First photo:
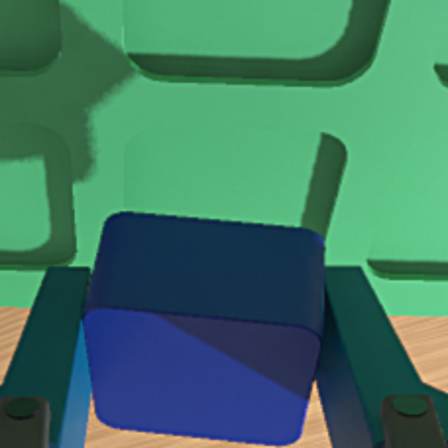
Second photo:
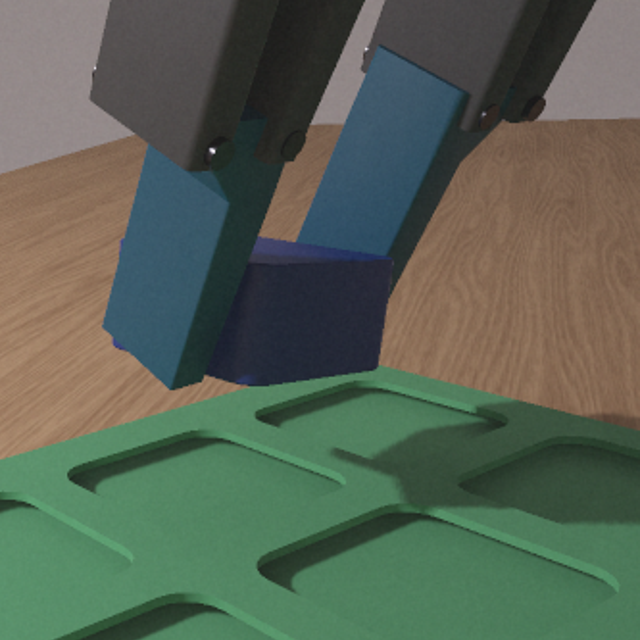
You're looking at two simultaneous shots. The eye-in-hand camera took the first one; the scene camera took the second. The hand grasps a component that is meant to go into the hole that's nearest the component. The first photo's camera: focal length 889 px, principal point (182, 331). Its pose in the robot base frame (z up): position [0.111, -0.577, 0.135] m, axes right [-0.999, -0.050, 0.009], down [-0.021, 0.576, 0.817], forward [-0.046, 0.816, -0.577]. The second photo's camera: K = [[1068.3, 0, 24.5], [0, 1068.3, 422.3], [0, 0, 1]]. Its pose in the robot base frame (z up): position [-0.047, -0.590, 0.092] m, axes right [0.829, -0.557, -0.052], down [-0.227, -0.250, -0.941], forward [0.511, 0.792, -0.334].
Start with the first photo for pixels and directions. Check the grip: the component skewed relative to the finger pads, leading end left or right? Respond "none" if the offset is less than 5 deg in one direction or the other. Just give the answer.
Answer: Right
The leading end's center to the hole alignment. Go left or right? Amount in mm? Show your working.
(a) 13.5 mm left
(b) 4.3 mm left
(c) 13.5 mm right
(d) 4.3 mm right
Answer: Leading end at (210, 289), hole at (229, 209)
Gap along the axis ≈ 25.8 mm
Pushed straight in, it lands at (207, 189)
Its miss has a component of 20.9 px left
Scale that way ≈ 4.82 px/mm
Offset = 20.9 / 4.82 = 4.3 mm
Answer: d
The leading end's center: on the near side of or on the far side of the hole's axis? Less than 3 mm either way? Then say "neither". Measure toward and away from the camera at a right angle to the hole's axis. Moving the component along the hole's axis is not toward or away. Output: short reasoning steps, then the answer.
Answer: The first photo: leading end at (210, 289), hole at (229, 209)
The second photo: leading end at (242, 356), hole at (202, 476)
Let g be the gap along the axis, d the offset away from the first photo's camera, and s the offset to the right in the first photo
s ≈ -4.3 mm
In the first photo it looks 14.6 mm out along the axis: 0.73 g + 0.68 d + 0.01 s = 14.6
In the second photo it looks 7.6 mm across the axis (right is positive): -0.76 d - 0.65 s = 7.6
Solving: g = 25.9 mm, d = -6.3 mm
Answer: Near side
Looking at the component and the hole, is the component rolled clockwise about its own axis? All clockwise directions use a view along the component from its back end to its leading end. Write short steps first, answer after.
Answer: Across its leading end, its midline runs from (108, 279) to (315, 299)
Matched to the hole, that would run from (108, 276) to (314, 302)
So it's rolled about 3° counterclockwise
Answer: No
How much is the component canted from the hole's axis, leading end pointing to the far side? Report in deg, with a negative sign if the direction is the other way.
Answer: 1
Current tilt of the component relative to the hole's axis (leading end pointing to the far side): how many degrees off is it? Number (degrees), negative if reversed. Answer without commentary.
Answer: 1
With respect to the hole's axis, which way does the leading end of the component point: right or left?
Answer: Right
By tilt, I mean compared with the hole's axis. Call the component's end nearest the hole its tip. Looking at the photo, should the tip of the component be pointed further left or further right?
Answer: It should be pointed further left.
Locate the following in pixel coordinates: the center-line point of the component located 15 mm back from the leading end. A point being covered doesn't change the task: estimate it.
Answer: (202, 355)
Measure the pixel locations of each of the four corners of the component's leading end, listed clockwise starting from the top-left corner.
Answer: (101, 207), (329, 228), (303, 358), (114, 339)
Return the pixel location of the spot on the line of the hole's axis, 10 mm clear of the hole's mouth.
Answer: (231, 245)
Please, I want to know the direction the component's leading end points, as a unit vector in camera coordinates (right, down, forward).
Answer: [0.12, -0.80, 0.58]
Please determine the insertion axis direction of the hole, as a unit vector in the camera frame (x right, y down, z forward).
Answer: [-0.01, -0.82, 0.58]
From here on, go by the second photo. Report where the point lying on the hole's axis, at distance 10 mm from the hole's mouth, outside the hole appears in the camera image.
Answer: (203, 431)
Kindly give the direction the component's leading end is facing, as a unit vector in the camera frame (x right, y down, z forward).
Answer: [-0.06, 0.96, 0.27]
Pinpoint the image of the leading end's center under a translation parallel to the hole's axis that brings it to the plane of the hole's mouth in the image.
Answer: (240, 478)
